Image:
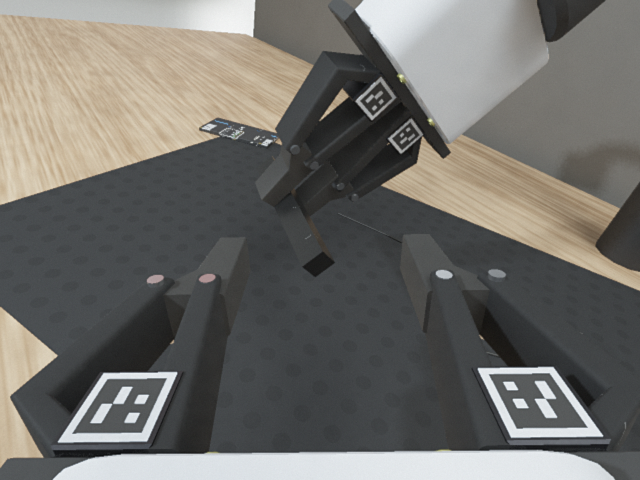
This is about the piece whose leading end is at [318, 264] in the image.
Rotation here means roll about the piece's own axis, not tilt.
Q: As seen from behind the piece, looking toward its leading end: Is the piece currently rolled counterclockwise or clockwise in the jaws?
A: Counterclockwise
